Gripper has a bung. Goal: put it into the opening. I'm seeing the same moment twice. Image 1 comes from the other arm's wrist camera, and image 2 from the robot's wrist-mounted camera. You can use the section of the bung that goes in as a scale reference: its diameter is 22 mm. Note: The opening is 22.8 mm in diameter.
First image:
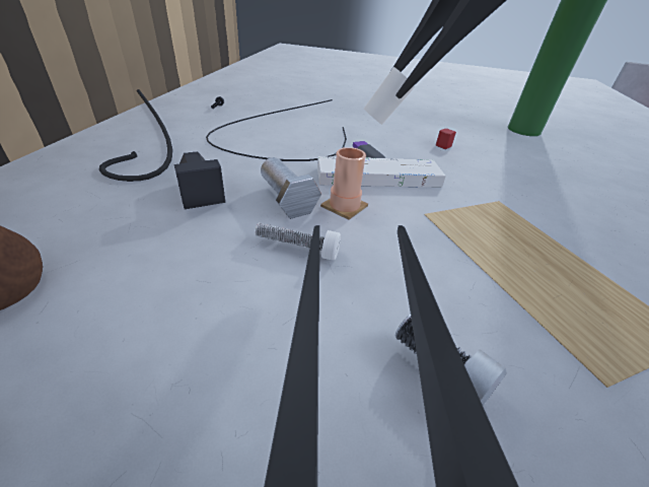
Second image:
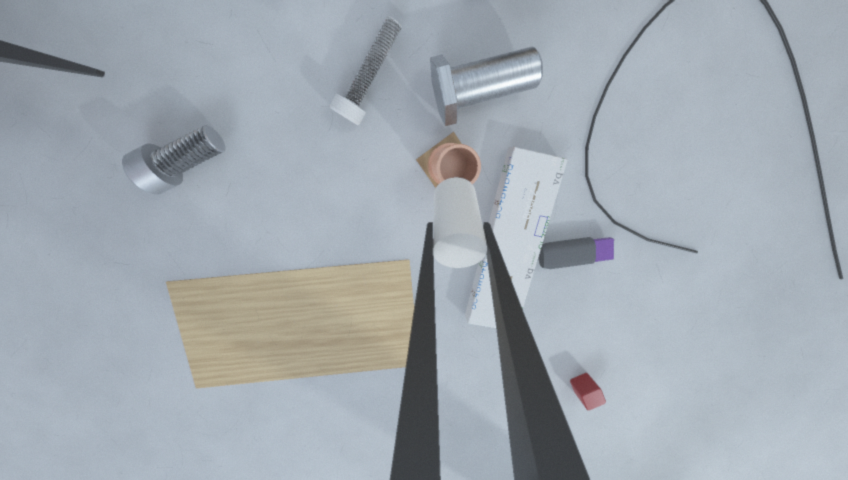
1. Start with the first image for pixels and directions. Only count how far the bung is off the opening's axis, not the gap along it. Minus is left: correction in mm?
-14.3 mm
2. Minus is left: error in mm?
14.3 mm
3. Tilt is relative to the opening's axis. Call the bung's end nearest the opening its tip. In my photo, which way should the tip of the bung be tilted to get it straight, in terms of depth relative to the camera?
Away from the camera
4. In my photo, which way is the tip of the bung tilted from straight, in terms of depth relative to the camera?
Toward the camera
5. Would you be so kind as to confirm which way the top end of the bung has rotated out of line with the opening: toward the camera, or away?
Away
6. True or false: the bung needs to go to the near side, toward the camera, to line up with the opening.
False
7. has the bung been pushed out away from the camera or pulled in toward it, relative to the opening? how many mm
pulled in toward the camera, 1.6 mm
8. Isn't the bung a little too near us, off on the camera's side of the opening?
Yes
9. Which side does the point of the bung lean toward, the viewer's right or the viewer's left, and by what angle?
The viewer's left, 32°
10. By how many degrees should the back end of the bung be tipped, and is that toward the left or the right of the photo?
32°, toward the left.
